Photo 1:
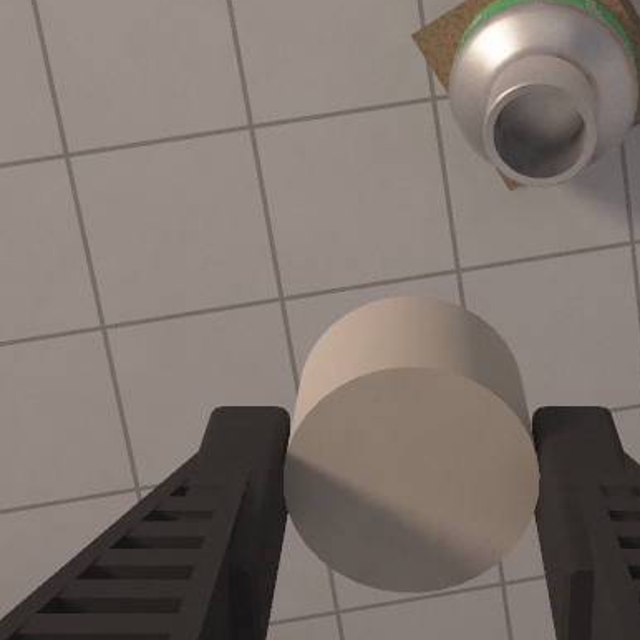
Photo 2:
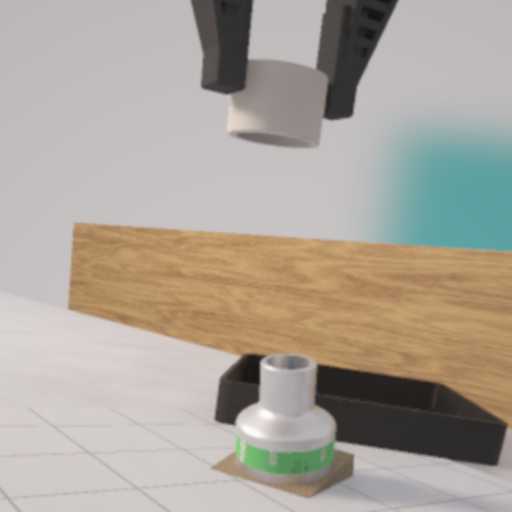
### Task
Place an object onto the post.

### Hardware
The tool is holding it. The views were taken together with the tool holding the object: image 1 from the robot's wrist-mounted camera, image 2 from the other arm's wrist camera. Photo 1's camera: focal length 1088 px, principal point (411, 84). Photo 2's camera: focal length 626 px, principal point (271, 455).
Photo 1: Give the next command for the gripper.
Tilt the object's tail end 7° left and 5° farther from the camera, pivoting on its leading end. Shift the object 11.8 mm right and 8.7 mm closer to the camera. Then slide it straight on.
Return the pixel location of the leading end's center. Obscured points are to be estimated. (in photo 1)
(411, 398)
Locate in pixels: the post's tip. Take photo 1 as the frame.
(539, 135)
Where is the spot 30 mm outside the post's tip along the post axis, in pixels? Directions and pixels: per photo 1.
(534, 209)
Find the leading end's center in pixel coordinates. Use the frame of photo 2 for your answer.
(273, 140)
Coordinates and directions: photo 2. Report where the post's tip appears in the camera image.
(289, 362)
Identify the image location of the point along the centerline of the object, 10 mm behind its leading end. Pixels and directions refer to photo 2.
(277, 99)
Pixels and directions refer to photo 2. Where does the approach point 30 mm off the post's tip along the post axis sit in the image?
(293, 272)
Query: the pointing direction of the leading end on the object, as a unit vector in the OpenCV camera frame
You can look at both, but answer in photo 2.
[-0.12, 0.94, 0.33]
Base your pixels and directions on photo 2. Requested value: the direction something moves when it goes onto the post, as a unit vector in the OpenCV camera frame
[-0.03, 0.89, 0.45]
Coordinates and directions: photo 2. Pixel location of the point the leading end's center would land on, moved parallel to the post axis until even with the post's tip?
(265, 373)
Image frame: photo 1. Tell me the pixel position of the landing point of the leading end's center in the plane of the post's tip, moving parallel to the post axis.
(463, 171)
